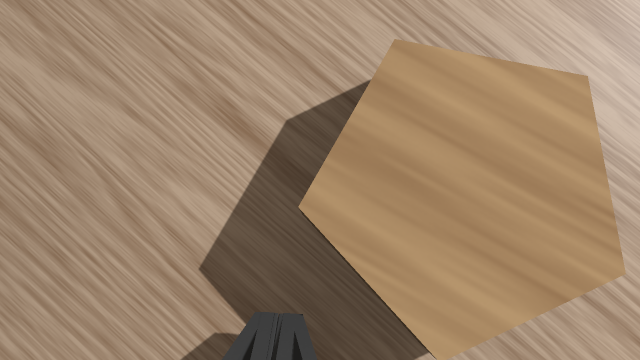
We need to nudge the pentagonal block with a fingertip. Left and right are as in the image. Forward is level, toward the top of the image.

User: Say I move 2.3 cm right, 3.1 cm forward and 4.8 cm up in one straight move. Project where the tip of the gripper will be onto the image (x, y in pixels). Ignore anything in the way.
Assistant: (394, 194)

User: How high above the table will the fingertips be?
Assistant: 5.4 cm

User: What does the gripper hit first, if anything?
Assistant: Nothing
